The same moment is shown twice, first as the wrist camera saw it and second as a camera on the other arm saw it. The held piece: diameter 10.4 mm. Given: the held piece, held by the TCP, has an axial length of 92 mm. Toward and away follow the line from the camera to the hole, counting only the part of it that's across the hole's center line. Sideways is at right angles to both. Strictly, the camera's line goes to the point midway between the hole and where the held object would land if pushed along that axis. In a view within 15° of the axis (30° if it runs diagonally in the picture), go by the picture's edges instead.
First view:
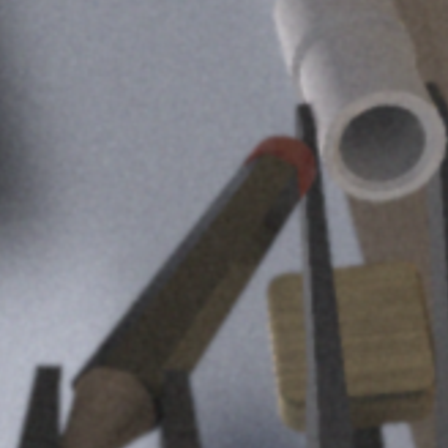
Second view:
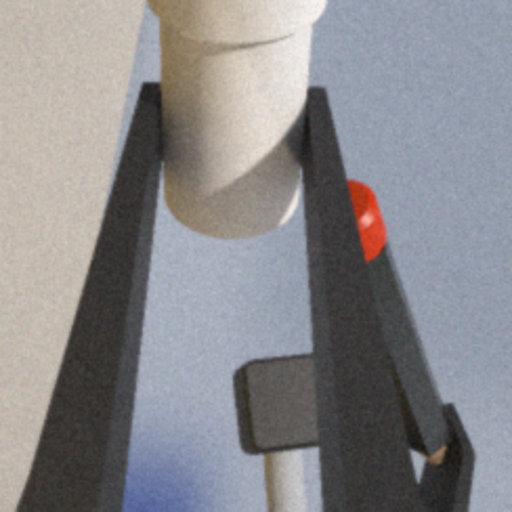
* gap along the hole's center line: 3.7 mm
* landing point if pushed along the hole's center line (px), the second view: (342, 184)

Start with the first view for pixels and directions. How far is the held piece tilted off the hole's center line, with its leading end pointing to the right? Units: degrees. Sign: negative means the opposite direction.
16.3

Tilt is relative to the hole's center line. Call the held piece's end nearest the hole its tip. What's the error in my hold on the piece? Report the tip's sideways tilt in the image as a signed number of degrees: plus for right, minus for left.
16.3°

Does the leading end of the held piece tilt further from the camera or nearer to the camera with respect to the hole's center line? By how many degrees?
12.8° further

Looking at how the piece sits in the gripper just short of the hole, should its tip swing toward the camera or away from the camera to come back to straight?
Its tip should swing 12.8° toward the camera.
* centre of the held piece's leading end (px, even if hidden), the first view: (283, 164)
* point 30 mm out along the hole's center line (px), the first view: (421, 244)
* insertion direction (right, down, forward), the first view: [0.04, -0.52, 0.85]
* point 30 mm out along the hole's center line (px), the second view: (227, 331)
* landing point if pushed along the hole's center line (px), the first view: (281, 153)
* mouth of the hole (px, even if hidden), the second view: (231, 189)
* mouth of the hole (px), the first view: (383, 147)
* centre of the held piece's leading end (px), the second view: (340, 204)
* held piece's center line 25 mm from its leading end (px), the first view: (241, 224)
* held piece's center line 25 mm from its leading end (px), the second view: (374, 294)

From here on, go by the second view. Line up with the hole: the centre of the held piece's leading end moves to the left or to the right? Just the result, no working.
left

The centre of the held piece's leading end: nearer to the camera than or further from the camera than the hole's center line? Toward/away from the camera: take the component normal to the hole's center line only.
further
